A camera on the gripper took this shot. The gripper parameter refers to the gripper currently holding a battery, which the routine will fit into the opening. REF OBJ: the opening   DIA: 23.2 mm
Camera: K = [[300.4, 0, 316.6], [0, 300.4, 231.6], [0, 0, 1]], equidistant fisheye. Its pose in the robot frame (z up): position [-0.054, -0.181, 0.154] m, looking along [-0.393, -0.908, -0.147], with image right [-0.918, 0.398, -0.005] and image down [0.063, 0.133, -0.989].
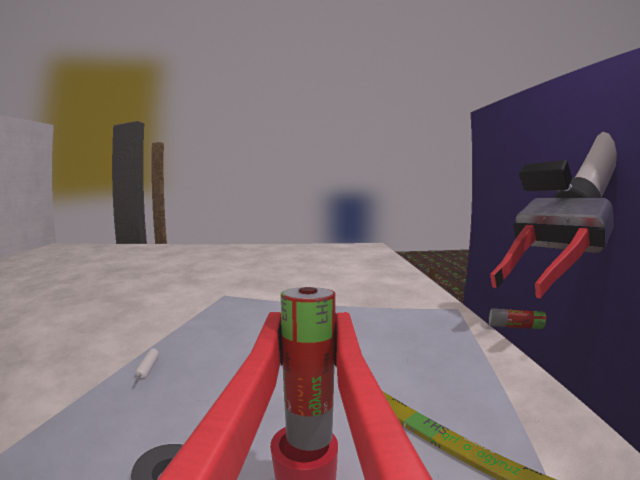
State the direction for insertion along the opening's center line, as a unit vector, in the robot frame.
[0.00, 0.00, -1.00]
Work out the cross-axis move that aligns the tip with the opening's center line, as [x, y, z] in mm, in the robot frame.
[2.6, -0.1, 0.0]
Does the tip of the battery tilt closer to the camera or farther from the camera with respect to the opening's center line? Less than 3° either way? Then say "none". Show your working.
If it were straight, the battery would be seen about 43° from end-on
It's seen about 49° from end-on
Its top leans 49 - 43 = 6° farther from the camera, so its tip points closer to the camera
Answer: Closer
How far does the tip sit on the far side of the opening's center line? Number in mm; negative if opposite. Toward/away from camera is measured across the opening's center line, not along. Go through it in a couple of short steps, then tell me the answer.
Tip at [309, 436], opening at [304, 444]
Gap along the axis ≈ 4.8 mm
Pushed straight in, it lands at [309, 442]
Its miss has a component of 1.2 px farther from the camera
Scale that way ≈ 1.5 px/mm
Offset = 1.2 / 1.5 = 0.8 mm
Answer: 0.8
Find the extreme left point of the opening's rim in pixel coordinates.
[279, 444]
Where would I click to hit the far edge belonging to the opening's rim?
[303, 427]
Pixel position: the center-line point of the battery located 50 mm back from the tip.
[308, 340]
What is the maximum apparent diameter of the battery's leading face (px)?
46 px
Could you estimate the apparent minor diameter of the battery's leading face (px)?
28 px
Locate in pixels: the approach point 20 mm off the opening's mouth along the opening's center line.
[302, 415]
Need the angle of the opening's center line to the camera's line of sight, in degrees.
41°
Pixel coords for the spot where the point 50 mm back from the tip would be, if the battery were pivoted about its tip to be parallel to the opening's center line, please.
[307, 347]
